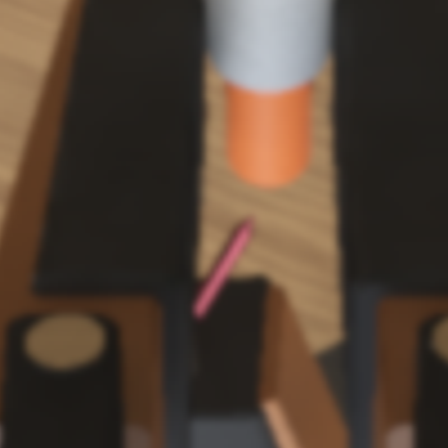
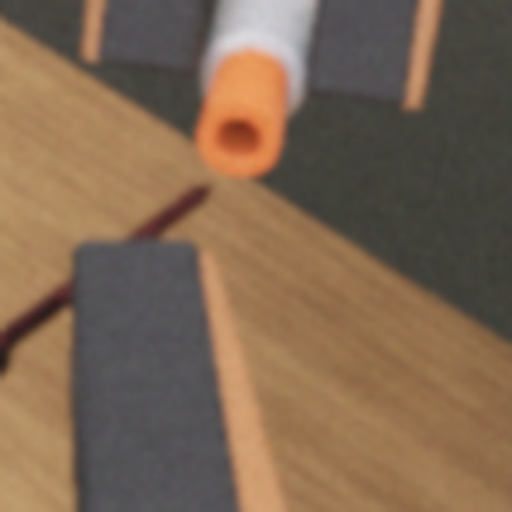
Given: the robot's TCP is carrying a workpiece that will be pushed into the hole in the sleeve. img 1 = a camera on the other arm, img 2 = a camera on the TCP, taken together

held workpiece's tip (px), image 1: x=253, y=215
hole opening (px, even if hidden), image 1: x=268, y=149
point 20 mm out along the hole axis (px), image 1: x=268, y=278
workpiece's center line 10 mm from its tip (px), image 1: x=216, y=275
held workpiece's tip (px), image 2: x=211, y=185
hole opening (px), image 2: x=238, y=140
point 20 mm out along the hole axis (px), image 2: x=216, y=236
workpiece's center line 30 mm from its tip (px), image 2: x=38, y=315
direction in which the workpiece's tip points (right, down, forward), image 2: [0.51, -0.22, 0.83]
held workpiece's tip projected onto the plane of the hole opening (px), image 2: x=223, y=139
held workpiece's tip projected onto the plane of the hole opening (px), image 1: x=252, y=148
